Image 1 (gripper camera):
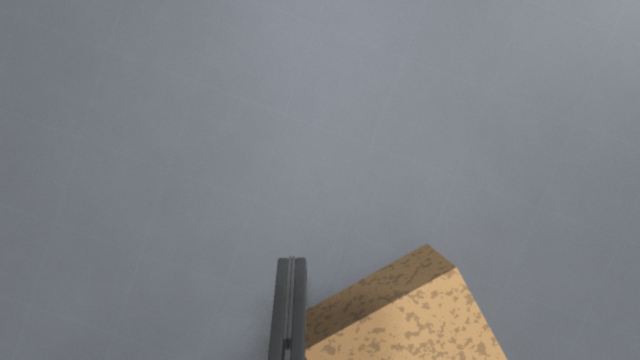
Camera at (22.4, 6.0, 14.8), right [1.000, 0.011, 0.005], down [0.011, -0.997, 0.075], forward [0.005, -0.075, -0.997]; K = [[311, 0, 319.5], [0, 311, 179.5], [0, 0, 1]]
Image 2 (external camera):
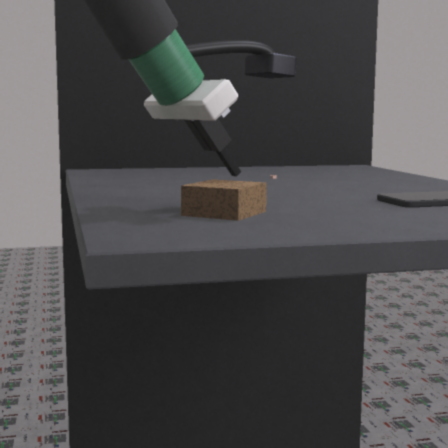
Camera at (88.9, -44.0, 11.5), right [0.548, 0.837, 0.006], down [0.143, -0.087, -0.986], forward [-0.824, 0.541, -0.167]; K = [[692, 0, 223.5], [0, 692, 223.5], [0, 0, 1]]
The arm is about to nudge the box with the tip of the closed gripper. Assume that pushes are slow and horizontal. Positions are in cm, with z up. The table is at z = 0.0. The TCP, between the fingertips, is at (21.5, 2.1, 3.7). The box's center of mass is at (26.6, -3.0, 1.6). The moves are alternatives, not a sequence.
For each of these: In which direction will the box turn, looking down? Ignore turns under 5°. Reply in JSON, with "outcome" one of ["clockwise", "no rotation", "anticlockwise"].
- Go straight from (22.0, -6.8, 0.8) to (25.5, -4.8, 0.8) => {"outcome": "anticlockwise"}
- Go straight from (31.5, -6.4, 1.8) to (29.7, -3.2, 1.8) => {"outcome": "anticlockwise"}
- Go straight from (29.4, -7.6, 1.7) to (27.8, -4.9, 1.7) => {"outcome": "no rotation"}
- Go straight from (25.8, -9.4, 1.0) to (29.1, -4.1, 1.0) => {"outcome": "anticlockwise"}
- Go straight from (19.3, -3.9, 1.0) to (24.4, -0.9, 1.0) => {"outcome": "clockwise"}
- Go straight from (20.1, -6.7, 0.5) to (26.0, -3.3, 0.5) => {"outcome": "no rotation"}
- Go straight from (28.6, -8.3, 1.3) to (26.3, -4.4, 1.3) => {"outcome": "clockwise"}
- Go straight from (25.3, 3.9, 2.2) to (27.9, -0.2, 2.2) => {"outcome": "clockwise"}
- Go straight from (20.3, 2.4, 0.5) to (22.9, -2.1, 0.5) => {"outcome": "anticlockwise"}
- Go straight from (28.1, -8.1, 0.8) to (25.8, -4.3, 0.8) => {"outcome": "clockwise"}
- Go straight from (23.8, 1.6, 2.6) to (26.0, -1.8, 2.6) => {"outcome": "no rotation"}
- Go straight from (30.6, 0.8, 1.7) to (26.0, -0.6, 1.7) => {"outcome": "anticlockwise"}
